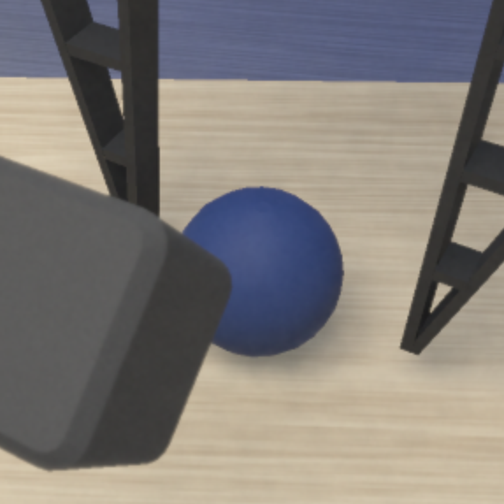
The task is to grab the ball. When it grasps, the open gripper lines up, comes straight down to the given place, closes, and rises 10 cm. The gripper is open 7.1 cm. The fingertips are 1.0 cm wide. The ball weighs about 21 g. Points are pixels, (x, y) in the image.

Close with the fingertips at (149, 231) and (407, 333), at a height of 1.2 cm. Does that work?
Yes.
